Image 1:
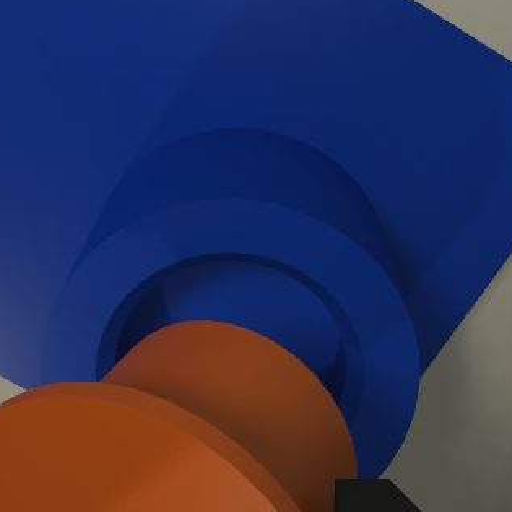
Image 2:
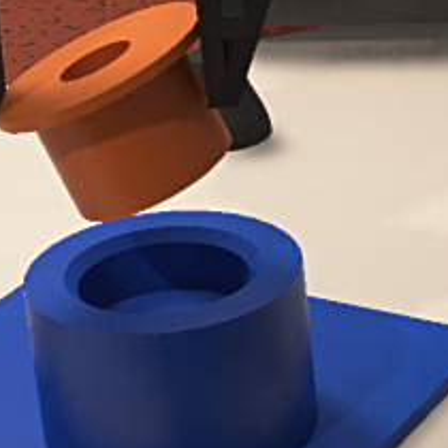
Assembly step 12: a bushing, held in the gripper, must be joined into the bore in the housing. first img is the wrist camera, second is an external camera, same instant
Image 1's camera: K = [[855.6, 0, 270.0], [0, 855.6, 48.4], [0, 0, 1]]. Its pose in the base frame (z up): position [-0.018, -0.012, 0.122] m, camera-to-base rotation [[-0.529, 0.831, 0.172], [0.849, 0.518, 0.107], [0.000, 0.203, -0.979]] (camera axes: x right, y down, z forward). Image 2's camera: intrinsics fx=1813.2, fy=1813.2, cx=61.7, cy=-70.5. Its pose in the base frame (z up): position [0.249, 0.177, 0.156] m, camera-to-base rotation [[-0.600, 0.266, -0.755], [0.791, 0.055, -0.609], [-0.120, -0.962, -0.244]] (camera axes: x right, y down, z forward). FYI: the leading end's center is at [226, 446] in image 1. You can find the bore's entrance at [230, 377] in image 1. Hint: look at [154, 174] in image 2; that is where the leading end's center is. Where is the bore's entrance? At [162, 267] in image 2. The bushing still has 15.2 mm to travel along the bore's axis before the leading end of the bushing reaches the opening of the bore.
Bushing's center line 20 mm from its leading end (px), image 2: [98, 67]
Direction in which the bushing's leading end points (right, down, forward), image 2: [0.46, 0.87, 0.18]
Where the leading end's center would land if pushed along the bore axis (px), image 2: [164, 261]
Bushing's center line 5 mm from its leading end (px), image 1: [205, 478]
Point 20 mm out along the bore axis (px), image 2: [148, 151]

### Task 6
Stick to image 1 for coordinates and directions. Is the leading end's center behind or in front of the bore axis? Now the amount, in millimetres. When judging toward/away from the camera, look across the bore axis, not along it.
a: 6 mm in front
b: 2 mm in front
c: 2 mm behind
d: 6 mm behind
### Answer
b

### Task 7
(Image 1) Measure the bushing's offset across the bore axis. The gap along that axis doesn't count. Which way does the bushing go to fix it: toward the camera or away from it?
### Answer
Away from the camera, 2 mm.

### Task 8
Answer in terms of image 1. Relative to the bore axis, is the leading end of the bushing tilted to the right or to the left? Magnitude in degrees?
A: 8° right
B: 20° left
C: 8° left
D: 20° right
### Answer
D
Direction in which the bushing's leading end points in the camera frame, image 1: [0.35, -0.19, 0.92]
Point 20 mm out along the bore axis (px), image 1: [220, 498]
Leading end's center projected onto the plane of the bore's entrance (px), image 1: [233, 361]
